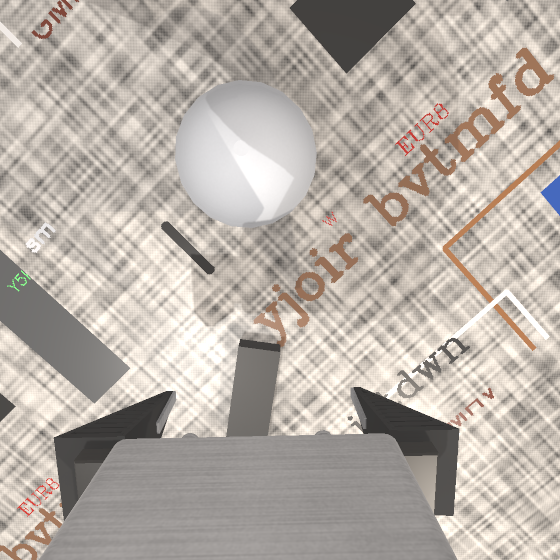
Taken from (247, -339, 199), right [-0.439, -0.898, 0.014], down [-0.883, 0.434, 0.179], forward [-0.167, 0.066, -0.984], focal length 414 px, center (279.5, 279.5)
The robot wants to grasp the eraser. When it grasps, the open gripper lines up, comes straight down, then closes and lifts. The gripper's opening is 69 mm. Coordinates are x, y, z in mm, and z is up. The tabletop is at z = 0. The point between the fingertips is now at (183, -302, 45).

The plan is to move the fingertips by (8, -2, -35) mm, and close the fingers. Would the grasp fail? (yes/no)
yes
